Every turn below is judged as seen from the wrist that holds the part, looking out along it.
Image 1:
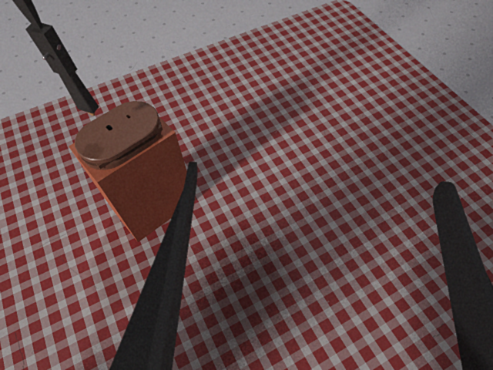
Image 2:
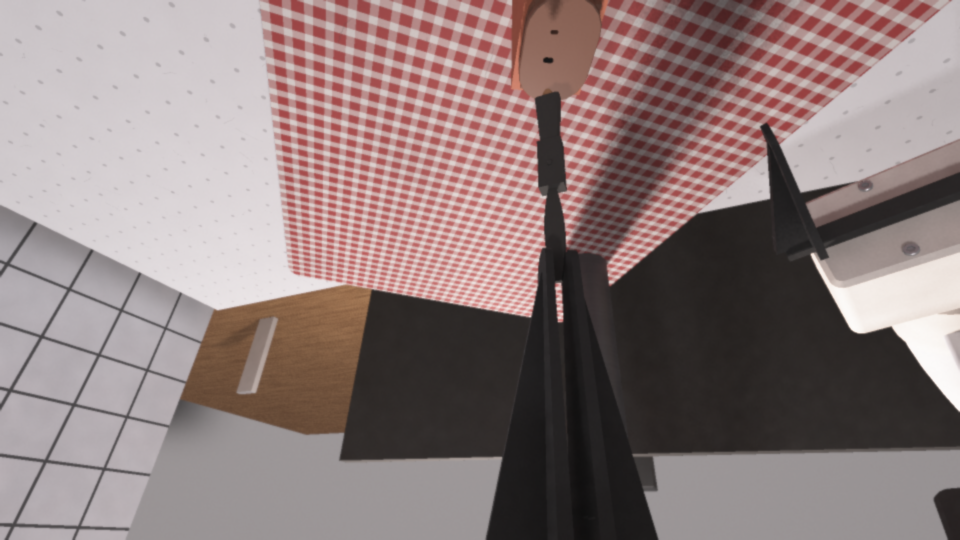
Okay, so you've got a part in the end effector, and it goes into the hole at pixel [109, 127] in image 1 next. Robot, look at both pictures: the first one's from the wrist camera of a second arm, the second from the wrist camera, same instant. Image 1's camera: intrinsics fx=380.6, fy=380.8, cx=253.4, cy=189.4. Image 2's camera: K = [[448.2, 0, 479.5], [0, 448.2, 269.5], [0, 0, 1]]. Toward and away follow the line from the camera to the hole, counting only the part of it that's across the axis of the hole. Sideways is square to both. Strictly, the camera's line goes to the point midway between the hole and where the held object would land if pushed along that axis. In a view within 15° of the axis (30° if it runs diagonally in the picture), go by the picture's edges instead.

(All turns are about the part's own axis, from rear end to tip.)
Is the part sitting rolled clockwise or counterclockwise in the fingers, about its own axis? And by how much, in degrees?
counterclockwise, 25.6°
